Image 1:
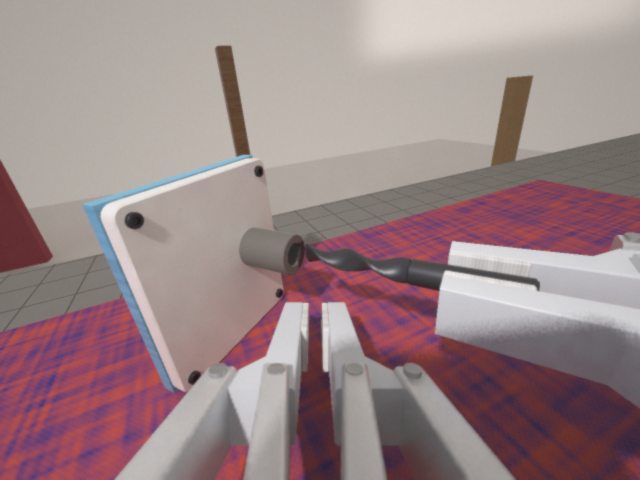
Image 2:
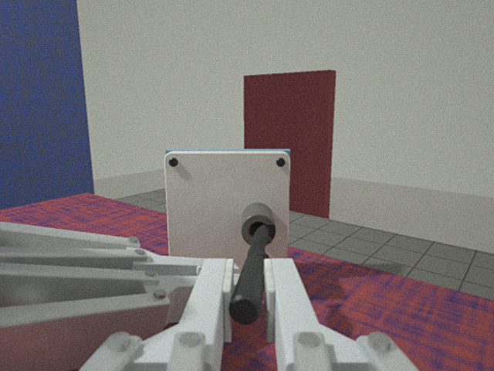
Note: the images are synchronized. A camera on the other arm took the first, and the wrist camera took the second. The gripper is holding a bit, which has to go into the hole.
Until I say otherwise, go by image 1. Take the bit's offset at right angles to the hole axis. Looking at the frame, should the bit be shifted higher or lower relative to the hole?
Lower
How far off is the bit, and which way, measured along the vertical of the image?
2.0 mm toward the top
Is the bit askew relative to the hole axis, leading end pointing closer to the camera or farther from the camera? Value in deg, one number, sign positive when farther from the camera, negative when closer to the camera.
8
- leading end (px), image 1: (308,252)
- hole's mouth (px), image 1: (294,254)
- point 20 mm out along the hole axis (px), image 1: (336,262)
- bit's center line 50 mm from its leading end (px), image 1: (425,274)
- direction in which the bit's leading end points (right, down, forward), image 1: [-0.81, -0.13, 0.57]
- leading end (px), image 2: (264,233)
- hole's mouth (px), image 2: (258,231)
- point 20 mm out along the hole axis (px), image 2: (259,245)
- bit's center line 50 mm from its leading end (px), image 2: (254,270)
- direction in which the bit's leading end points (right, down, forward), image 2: [0.11, -0.14, 0.98]
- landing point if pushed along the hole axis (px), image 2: (263,229)
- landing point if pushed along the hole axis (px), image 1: (297,250)
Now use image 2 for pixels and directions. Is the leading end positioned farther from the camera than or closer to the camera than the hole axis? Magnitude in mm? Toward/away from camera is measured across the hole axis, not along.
closer, 0.4 mm
